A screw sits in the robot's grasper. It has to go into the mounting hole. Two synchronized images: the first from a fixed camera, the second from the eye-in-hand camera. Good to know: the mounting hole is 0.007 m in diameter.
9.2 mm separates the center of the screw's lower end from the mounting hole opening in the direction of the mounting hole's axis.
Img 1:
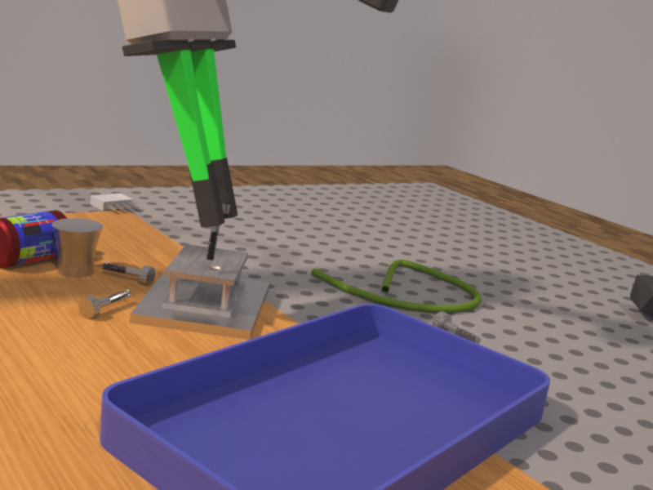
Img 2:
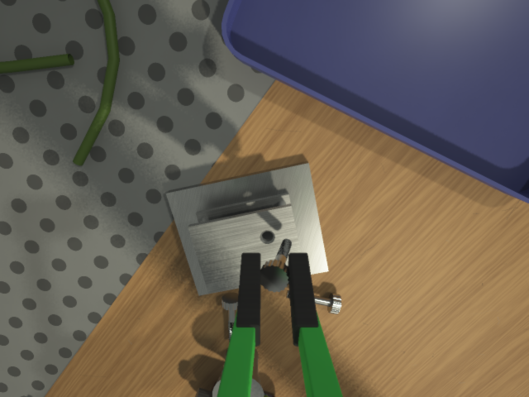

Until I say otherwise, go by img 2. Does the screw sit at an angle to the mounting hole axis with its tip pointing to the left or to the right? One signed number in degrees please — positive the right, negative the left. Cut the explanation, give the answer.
+12.7
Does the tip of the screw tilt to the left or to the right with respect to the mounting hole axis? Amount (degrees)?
right, 12.7 degrees
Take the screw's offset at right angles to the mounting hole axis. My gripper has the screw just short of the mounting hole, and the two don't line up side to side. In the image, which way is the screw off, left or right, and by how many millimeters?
Right, 11 mm
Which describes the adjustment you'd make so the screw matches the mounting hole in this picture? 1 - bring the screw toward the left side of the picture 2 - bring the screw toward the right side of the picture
1
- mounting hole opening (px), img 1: [214, 268]
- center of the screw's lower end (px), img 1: [209, 260]
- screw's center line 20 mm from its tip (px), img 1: [214, 231]
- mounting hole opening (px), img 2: [267, 237]
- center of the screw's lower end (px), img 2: [287, 243]
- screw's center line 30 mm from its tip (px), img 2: [277, 269]
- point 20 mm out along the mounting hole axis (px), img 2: [267, 252]
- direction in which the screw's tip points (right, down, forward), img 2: [0.23, -0.30, 0.93]
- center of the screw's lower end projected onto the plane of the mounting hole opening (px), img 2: [286, 236]
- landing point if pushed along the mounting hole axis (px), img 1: [208, 273]
